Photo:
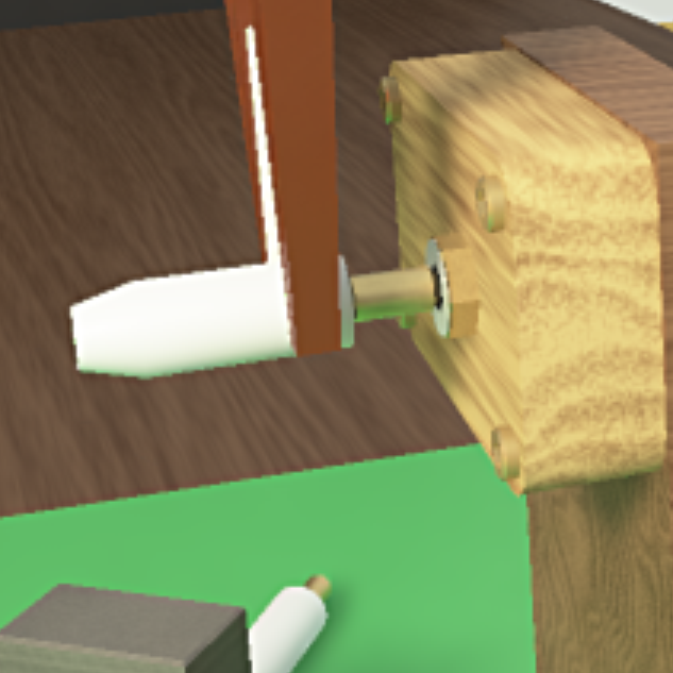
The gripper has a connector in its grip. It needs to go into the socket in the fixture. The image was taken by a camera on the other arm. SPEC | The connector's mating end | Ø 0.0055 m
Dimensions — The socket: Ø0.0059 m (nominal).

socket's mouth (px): (437, 287)
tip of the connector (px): (436, 287)
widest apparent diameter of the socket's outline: 49 px
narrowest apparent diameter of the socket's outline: 9 px
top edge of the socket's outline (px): (434, 263)
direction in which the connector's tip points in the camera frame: [0.94, -0.11, 0.33]
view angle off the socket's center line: 79°
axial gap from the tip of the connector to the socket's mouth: 0.2 mm
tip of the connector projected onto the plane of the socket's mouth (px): (437, 287)
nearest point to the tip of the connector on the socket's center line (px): (436, 287)
